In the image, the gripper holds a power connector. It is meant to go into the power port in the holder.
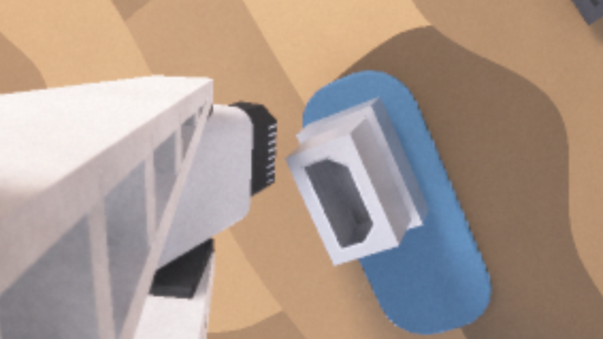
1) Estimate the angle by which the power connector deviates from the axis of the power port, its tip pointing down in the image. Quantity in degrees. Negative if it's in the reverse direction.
4
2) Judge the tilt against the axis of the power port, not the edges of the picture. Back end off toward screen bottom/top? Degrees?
Toward screen top, 4°
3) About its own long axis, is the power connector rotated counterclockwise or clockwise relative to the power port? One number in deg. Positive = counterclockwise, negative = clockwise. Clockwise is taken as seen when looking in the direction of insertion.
-27
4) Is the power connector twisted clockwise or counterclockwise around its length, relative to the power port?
clockwise
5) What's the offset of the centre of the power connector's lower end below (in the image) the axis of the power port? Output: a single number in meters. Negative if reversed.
-0.0117
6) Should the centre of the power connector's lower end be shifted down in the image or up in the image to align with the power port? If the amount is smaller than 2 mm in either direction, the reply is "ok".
down
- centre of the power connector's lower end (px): (257, 148)
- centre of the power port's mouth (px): (341, 202)
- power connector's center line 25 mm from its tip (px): (199, 174)
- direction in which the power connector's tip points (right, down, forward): [0.33, -0.10, 0.94]
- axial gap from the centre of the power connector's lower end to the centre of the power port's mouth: 0.0023 m
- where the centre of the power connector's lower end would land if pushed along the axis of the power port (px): (261, 145)
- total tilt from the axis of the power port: 7°
